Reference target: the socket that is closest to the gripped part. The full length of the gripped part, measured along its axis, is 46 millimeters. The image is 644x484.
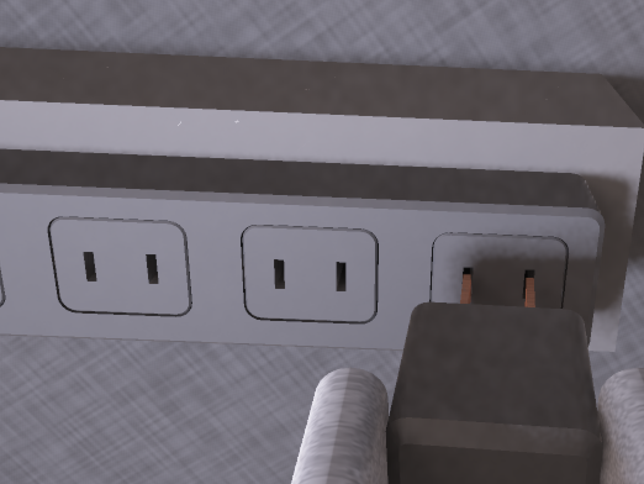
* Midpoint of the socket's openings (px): (498, 283)
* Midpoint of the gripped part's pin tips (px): (498, 288)
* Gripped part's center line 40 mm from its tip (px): (492, 448)
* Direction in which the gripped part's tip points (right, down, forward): [0.09, -0.37, 0.93]
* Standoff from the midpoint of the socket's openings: 1.9 mm
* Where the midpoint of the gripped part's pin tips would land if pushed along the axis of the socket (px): (497, 283)
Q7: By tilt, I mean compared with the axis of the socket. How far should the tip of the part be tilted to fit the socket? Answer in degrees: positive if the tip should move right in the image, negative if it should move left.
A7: -5.5°
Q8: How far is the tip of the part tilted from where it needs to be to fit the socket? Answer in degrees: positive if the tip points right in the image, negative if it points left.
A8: +5.5°
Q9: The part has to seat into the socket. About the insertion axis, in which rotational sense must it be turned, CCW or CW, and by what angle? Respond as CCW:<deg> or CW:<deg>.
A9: CW:2.6
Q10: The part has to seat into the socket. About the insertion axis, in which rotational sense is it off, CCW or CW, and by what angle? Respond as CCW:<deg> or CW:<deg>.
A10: CCW:2.6
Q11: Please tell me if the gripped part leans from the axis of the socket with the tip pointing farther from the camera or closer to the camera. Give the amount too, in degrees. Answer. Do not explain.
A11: Closer, 2.8°
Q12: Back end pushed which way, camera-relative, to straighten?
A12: Toward the camera.
